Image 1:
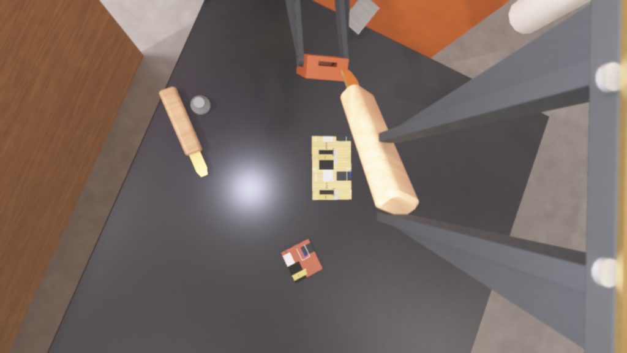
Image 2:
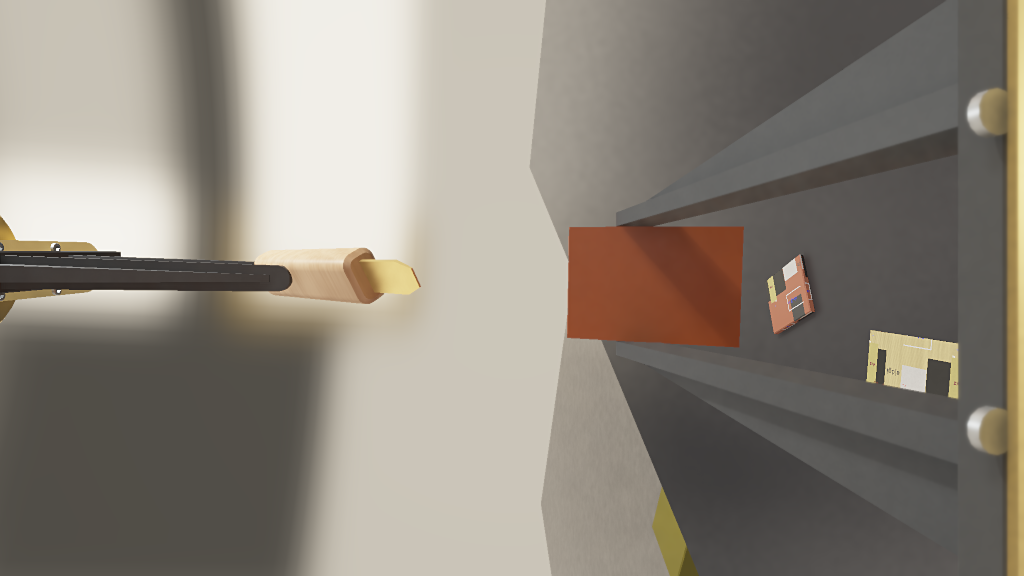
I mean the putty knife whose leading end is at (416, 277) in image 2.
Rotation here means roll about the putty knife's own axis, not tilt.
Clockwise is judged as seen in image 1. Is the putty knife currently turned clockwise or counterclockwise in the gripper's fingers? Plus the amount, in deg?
clockwise, 27.2°
